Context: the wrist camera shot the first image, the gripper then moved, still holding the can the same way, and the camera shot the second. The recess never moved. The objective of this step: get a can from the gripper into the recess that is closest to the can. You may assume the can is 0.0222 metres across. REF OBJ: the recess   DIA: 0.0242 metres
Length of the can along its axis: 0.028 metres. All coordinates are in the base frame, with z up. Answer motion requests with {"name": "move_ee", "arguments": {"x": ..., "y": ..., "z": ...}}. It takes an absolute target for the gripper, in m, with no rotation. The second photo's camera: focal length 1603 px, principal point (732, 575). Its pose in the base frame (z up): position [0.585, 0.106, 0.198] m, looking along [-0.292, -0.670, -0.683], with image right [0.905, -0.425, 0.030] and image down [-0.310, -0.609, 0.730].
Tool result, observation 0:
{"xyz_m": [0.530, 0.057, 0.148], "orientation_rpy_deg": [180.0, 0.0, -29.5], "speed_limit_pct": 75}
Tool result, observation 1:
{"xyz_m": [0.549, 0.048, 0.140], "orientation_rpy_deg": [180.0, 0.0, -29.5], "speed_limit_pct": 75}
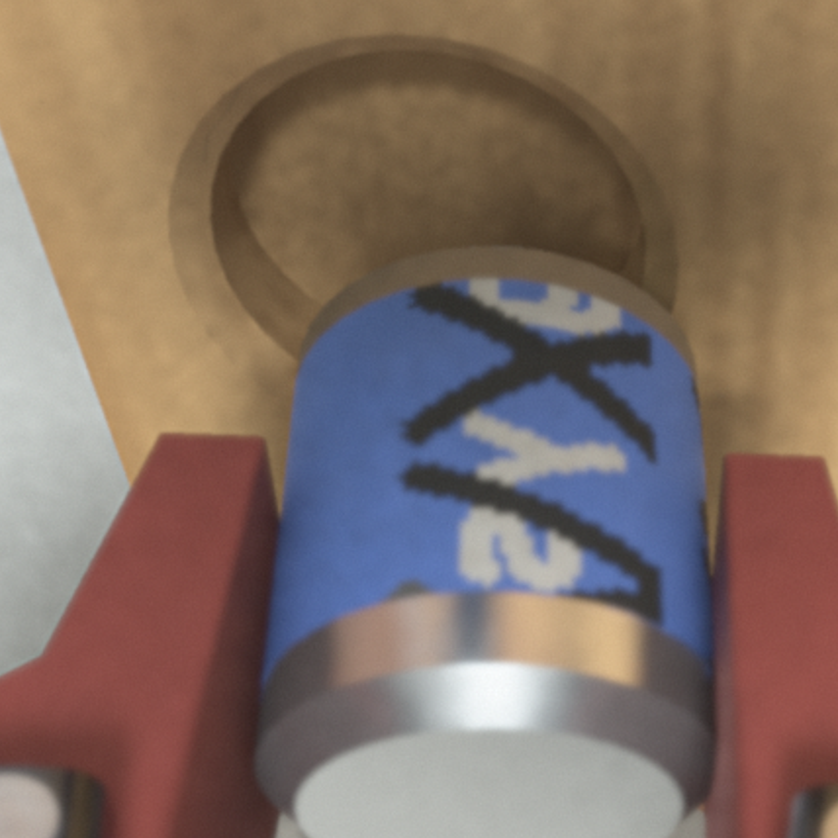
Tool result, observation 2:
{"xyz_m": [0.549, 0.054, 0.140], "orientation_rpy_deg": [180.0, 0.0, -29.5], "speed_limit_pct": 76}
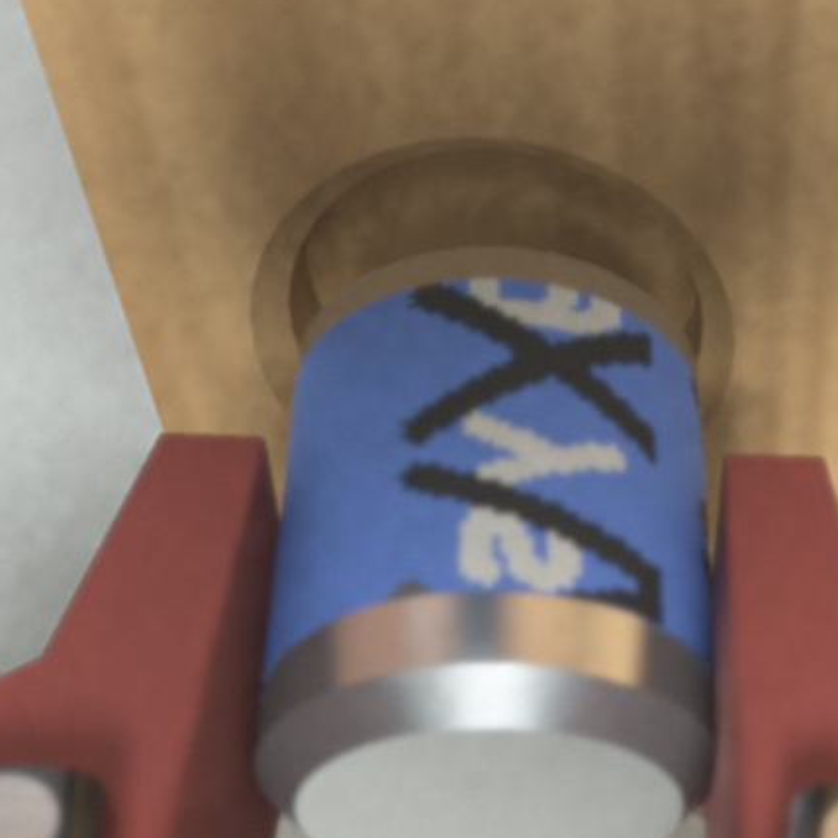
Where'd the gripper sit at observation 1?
[0.549, 0.048, 0.140]
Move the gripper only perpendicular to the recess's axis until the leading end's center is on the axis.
{"name": "move_ee", "arguments": {"x": 0.548, "y": 0.054, "z": 0.140}}
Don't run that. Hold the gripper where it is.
{"name": "move_ee", "arguments": {"x": 0.549, "y": 0.054, "z": 0.140}}
